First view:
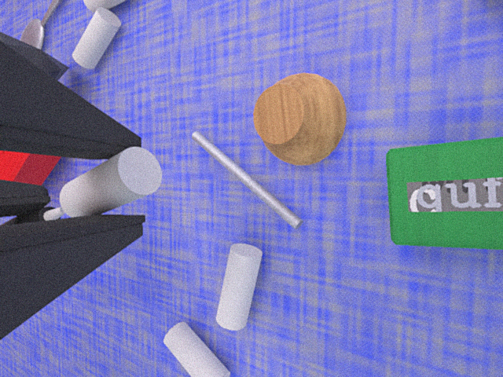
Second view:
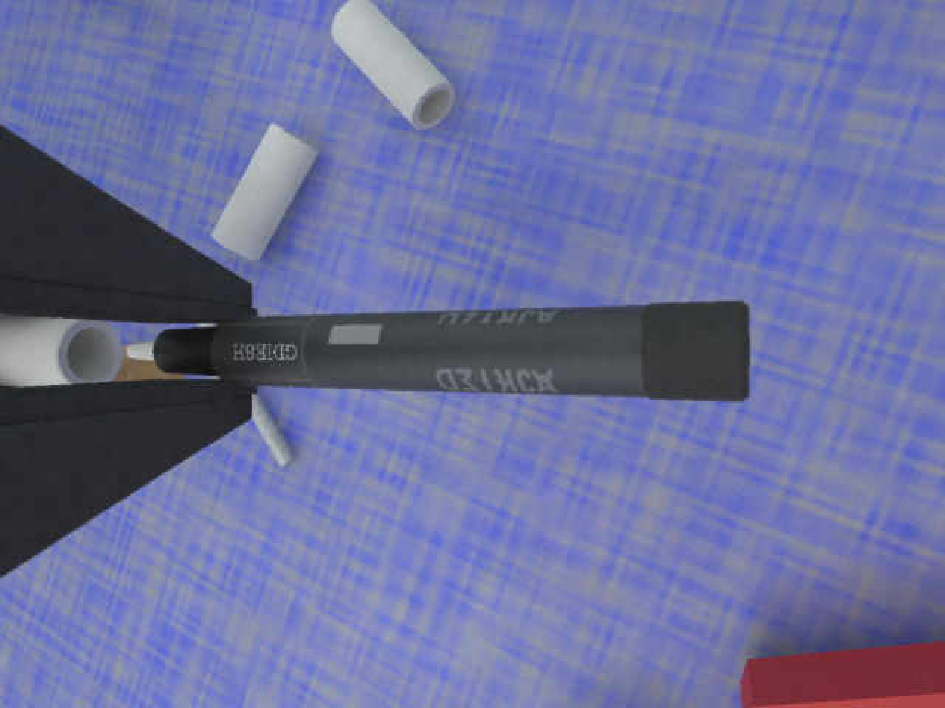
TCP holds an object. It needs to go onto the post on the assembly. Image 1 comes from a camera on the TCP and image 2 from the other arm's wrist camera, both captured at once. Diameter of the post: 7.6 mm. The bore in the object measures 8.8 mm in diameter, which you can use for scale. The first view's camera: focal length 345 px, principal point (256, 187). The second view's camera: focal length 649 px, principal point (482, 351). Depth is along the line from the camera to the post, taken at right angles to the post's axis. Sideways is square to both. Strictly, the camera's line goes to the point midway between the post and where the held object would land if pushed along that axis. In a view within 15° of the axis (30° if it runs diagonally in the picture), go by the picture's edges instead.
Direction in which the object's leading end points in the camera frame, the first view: [-0.78, 0.26, 0.58]
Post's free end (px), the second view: (133, 351)
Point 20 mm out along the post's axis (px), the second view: (50, 351)

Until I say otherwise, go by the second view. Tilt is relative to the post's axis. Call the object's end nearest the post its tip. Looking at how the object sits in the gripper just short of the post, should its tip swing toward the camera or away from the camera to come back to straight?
Its tip should swing 4° toward the camera.

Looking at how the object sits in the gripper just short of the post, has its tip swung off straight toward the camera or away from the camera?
Its tip has swung 4° away from the camera.
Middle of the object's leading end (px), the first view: (81, 200)
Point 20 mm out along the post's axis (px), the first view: (100, 192)
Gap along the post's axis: 9.8 mm
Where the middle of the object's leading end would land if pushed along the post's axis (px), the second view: (134, 354)

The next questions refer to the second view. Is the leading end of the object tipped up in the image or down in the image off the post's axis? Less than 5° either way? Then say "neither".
neither
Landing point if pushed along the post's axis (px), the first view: (63, 208)
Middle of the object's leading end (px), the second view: (92, 354)
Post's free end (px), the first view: (63, 210)
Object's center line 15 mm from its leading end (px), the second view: (26, 351)
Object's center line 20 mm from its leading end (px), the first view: (117, 182)

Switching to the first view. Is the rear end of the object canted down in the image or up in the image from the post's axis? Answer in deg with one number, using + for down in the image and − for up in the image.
0
